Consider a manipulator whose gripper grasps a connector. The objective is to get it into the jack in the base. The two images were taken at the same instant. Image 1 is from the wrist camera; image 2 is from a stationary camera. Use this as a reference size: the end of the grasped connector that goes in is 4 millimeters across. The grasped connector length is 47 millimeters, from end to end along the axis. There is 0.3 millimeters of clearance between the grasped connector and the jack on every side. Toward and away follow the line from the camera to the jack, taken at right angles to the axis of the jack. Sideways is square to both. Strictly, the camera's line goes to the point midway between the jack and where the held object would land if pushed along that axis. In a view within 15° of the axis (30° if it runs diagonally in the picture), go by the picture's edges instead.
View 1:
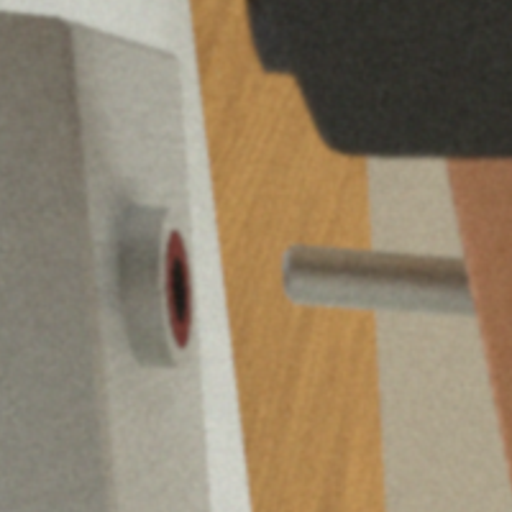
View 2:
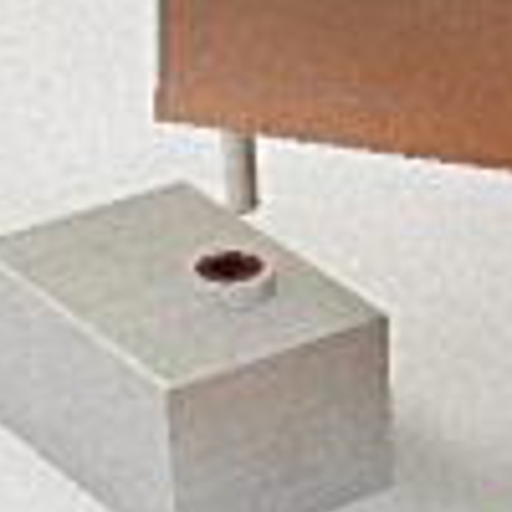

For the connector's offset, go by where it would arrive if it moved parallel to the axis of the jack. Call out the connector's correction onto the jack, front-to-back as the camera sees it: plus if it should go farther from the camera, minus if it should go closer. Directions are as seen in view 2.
+1 mm
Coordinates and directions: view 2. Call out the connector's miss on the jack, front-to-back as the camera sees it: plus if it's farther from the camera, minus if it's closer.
-1 mm
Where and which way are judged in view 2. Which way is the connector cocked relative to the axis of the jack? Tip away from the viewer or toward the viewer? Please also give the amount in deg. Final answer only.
0 degrees
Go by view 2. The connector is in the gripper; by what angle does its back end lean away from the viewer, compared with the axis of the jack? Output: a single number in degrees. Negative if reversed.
0
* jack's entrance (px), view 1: (178, 290)
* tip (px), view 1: (285, 273)
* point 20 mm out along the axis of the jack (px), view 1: (458, 312)
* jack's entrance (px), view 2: (229, 267)
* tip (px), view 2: (243, 209)
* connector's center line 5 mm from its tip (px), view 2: (240, 169)
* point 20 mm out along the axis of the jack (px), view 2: (219, 108)
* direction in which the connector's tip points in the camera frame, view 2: [0.01, 0.78, 0.63]
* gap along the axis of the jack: 8 mm
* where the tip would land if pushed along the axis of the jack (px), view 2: (247, 269)
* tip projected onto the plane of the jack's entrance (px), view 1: (172, 264)
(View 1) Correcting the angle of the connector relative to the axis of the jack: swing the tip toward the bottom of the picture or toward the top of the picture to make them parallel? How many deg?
0 degrees
